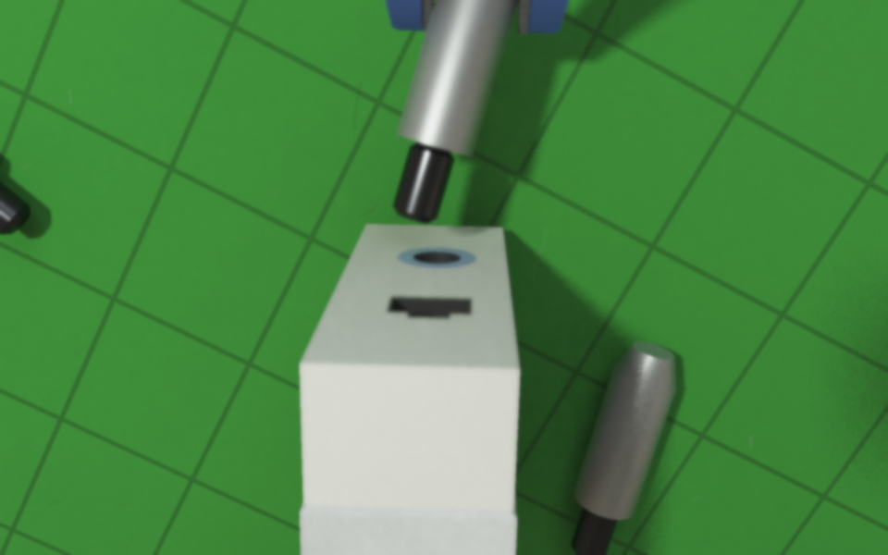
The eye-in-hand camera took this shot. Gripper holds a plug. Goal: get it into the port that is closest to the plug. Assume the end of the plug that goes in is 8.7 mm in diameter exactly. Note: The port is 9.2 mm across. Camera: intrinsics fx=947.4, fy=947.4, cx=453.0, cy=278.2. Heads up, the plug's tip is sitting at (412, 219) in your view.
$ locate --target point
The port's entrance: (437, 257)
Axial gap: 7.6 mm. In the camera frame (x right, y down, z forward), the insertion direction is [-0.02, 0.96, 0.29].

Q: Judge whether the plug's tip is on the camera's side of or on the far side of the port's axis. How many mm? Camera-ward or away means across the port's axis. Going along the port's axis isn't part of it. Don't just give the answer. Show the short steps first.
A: Tip at (412, 219), port at (437, 257)
Gap along the axis ≈ 7.6 mm
Pushed straight in, it lands at (412, 258)
Its miss has a component of 1.6 px towards the camera
Scale that way ≈ 1.41 px/mm
Offset = 1.6 / 1.41 = 1.1 mm
=> Camera's side, 1.1 mm
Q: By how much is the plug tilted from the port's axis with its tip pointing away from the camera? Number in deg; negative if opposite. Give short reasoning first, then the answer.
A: If it were straight, the plug would be seen about 77° from end-on
It's seen about 85° from end-on
Its rear end leans 85 - 77 = 8° away from the camera, so its tip points towards the camera
=> -8
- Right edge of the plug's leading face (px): (428, 223)
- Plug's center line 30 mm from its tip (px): (459, 60)
